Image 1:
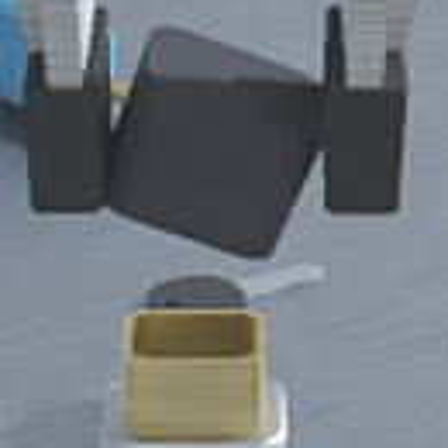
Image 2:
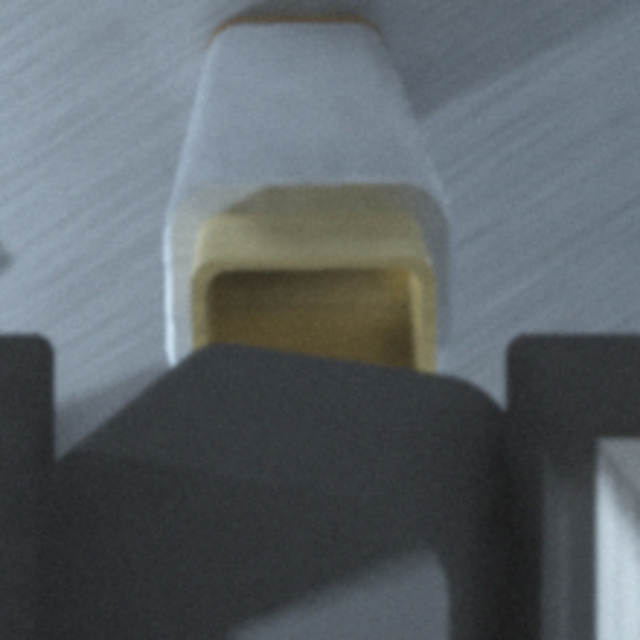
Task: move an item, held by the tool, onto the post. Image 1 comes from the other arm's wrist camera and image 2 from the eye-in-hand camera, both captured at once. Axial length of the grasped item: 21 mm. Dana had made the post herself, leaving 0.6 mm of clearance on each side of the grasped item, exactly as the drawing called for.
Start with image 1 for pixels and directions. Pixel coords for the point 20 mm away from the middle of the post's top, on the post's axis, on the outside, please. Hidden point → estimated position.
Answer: [193, 216]

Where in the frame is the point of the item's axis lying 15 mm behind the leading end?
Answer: [223, 118]

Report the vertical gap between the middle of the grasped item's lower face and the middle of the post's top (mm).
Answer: 20 mm

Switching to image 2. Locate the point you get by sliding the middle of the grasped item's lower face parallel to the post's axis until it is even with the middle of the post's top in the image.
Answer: [325, 384]

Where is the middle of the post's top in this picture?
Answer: [314, 345]

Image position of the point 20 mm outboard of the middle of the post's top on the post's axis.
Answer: [321, 453]

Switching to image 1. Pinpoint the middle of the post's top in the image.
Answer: [193, 335]

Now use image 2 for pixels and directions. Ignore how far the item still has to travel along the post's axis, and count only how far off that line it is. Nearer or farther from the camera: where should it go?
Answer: nearer

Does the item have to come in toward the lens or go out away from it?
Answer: in

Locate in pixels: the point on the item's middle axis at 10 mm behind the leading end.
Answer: [289, 562]

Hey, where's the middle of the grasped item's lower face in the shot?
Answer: [335, 500]

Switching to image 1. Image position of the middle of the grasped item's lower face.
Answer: [187, 204]

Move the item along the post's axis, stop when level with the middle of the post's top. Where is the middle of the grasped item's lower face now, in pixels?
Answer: [187, 324]

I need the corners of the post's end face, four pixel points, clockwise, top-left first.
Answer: [125, 310], [263, 310], [266, 360], [120, 360]

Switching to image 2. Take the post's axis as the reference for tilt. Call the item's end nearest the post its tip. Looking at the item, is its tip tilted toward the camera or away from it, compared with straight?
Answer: away

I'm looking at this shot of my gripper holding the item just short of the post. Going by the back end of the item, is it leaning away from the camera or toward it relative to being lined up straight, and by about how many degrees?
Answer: Toward the camera, 5°

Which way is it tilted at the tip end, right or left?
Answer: right

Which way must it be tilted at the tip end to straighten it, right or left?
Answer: left

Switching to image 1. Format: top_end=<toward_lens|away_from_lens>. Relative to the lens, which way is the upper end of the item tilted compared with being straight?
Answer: top_end=toward_lens

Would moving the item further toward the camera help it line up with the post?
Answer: Yes

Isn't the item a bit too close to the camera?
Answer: No
